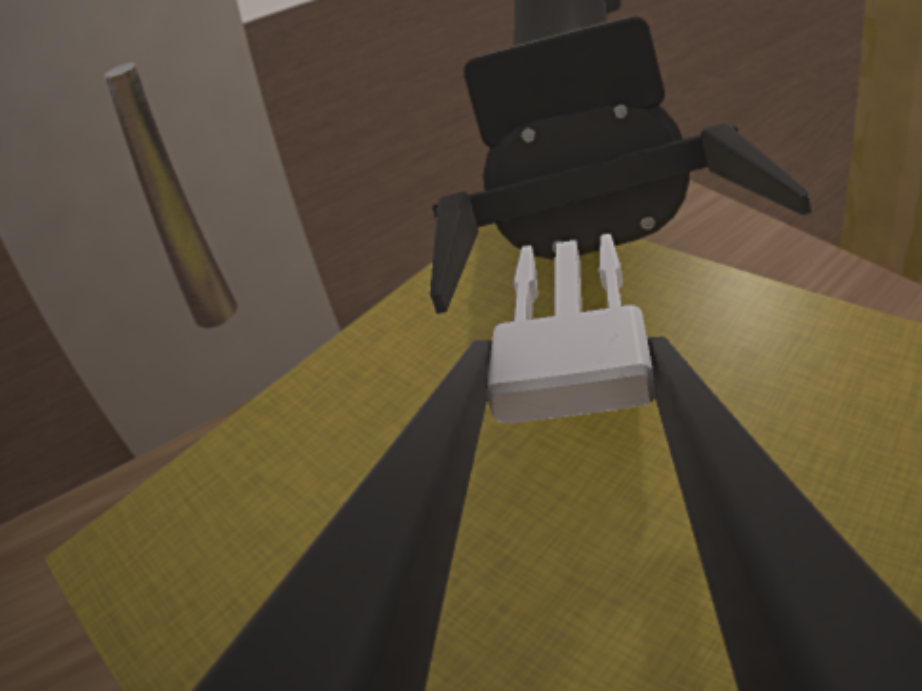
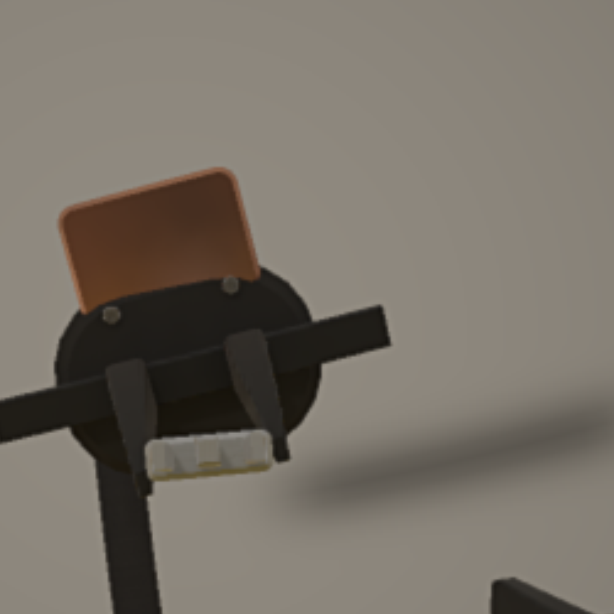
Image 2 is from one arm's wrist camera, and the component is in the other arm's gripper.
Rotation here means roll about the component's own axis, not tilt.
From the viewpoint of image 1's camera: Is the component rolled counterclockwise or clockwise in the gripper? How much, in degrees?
Counterclockwise, 9°
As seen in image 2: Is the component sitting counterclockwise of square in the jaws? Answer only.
No
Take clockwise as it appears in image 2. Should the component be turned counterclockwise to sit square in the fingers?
Yes
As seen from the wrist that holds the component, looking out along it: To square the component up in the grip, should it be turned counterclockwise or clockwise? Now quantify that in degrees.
Clockwise, 9°
